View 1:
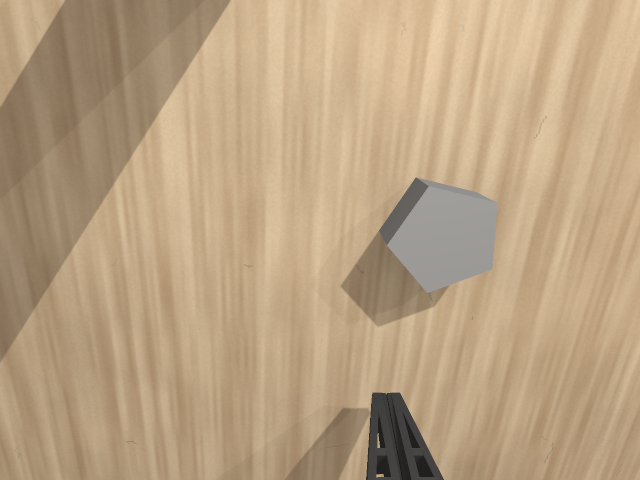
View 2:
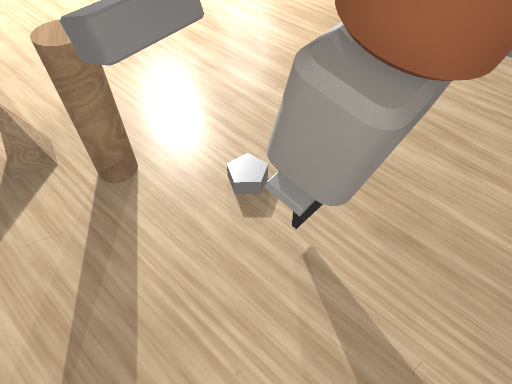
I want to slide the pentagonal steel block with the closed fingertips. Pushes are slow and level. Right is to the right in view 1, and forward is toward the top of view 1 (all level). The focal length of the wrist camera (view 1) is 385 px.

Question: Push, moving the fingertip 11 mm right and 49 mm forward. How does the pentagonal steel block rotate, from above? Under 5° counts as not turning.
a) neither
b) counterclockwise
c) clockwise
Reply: a
